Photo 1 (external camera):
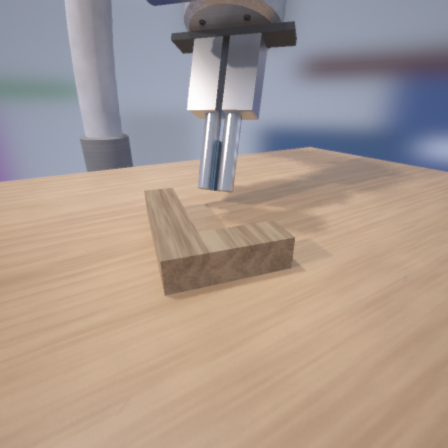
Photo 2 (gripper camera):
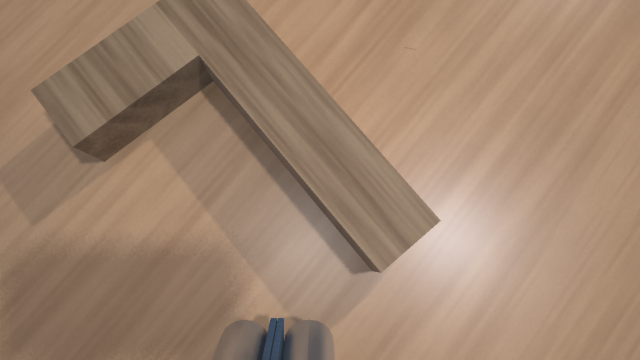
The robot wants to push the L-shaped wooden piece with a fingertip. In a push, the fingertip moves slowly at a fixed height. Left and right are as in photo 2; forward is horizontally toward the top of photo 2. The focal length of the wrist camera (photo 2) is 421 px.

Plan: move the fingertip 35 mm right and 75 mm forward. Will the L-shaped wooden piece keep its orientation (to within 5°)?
No.

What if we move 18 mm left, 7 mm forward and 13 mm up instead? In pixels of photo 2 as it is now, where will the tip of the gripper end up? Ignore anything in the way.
(199, 320)

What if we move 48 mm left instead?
(103, 341)
